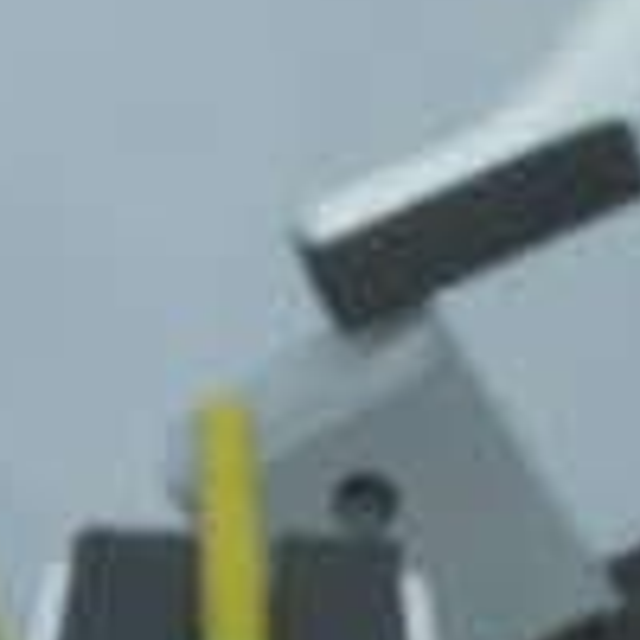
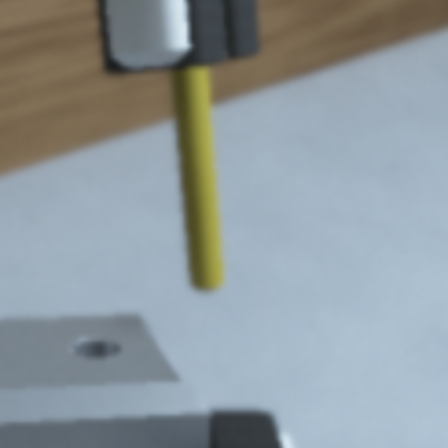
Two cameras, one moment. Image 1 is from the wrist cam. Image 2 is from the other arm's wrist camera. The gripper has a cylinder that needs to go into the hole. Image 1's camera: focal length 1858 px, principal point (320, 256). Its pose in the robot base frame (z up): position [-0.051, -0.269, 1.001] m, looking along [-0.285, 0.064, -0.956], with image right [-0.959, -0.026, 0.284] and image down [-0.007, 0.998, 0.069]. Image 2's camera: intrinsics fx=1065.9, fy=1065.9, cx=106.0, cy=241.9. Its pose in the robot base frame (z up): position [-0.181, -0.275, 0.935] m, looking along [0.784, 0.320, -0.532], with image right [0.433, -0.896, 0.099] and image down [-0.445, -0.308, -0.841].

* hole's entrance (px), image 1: (365, 505)
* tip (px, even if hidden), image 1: (222, 418)
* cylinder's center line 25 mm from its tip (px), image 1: (232, 601)
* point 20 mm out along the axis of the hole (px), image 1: (384, 615)
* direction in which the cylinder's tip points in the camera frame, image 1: [-0.07, -0.38, 0.92]
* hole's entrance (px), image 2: (94, 348)
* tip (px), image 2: (207, 287)
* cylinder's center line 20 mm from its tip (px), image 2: (192, 112)
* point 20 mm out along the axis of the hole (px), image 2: (99, 166)
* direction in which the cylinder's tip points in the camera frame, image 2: [0.11, 0.96, 0.24]
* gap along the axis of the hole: 5.1 mm
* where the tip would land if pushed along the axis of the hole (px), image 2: (204, 329)
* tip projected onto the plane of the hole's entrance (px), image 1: (223, 396)
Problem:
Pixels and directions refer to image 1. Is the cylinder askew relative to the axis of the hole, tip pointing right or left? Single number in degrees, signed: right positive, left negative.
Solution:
-1
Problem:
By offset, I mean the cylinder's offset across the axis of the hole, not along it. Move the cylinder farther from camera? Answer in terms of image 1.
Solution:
Yes
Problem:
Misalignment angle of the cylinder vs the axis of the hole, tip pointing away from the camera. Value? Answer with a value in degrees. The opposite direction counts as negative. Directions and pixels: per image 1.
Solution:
-8
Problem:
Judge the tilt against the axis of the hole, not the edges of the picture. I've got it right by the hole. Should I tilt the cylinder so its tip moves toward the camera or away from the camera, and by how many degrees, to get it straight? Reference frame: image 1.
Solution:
Tip away from the camera, 8°
